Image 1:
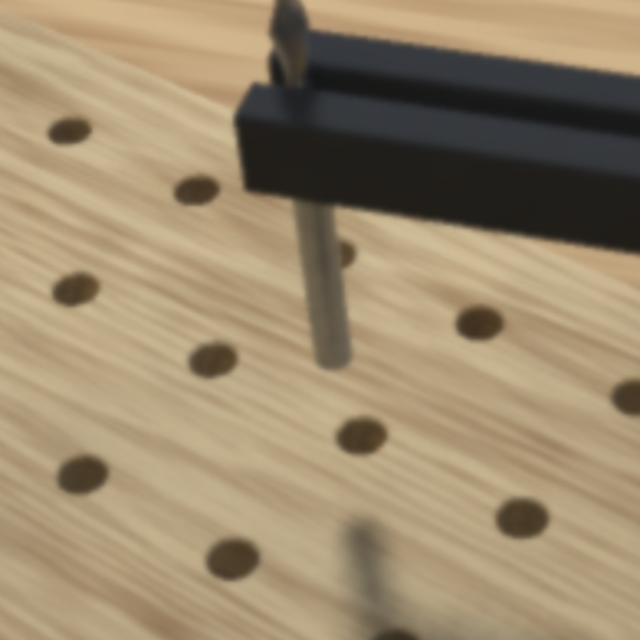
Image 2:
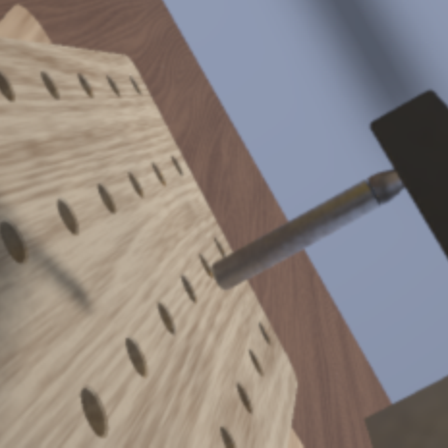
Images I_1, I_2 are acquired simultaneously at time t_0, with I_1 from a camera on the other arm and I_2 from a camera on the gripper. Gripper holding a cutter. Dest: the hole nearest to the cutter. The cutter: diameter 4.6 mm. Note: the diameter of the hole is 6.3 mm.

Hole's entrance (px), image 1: [361, 435]
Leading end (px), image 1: [334, 359]
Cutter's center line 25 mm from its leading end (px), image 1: [312, 200]
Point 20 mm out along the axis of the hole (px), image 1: [348, 315]
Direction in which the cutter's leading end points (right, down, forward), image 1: [0.08, 0.79, 0.61]
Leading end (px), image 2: [217, 278]
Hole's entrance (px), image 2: [136, 356]
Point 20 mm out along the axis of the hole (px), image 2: [247, 298]
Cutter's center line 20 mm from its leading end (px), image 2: [330, 216]
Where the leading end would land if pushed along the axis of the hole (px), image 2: [119, 329]
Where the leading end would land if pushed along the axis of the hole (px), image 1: [346, 465]
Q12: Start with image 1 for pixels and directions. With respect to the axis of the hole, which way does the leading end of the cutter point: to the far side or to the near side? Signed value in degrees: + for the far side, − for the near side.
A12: 1
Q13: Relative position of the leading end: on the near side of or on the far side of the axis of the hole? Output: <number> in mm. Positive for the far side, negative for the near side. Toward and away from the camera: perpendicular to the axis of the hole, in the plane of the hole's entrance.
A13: -4.7
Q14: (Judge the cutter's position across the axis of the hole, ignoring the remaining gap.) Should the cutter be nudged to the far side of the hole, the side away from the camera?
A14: Yes
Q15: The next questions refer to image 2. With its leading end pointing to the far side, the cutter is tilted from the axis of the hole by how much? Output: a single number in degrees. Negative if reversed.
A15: 0
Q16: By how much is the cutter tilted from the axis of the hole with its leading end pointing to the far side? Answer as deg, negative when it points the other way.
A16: 0
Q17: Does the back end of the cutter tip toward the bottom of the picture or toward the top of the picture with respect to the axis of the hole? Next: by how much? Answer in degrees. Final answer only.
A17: 1° up
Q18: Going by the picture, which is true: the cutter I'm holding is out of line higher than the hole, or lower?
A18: higher
